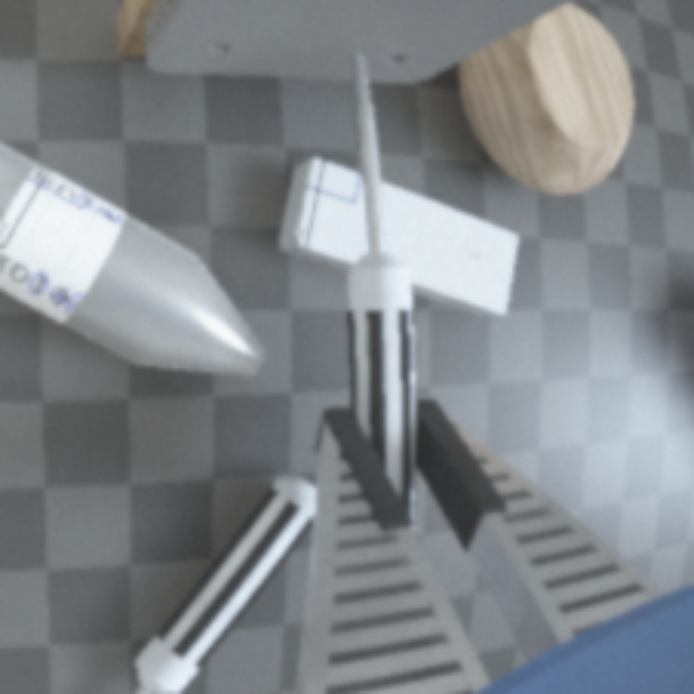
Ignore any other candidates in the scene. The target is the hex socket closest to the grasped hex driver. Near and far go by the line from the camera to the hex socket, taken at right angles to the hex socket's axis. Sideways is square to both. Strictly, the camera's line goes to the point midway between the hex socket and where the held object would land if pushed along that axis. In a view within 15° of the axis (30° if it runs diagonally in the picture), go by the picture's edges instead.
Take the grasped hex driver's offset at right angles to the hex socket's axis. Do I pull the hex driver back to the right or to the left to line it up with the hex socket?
right

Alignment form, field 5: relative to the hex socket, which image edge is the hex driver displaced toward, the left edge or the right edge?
Left edge

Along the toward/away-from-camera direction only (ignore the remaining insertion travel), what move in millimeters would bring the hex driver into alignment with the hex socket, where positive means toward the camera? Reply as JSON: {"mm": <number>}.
{"mm": -5.0}
